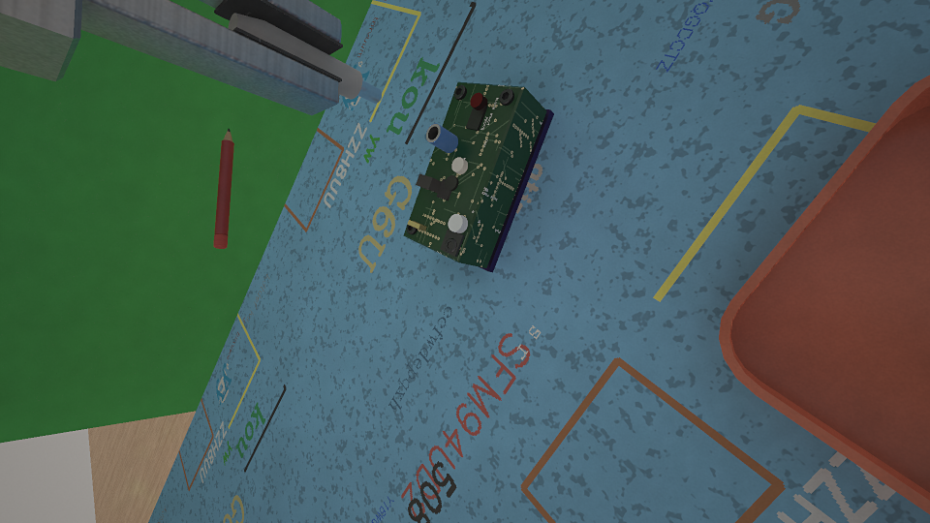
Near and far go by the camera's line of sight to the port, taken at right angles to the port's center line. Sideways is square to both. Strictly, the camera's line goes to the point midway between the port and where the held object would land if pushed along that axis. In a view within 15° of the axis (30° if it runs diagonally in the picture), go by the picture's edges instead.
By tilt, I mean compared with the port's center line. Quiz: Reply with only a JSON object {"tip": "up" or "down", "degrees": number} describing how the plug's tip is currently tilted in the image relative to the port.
{"tip": "up", "degrees": 5}
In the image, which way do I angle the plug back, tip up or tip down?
Tip down
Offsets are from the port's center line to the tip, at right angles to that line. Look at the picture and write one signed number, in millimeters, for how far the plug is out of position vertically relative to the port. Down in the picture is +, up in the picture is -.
-0.8 mm
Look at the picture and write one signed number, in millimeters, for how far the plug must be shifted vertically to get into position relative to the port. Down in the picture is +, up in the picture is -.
+0.8 mm
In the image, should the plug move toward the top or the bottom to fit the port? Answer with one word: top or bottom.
bottom
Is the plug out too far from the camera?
Yes
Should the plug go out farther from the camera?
No
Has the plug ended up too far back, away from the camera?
Yes
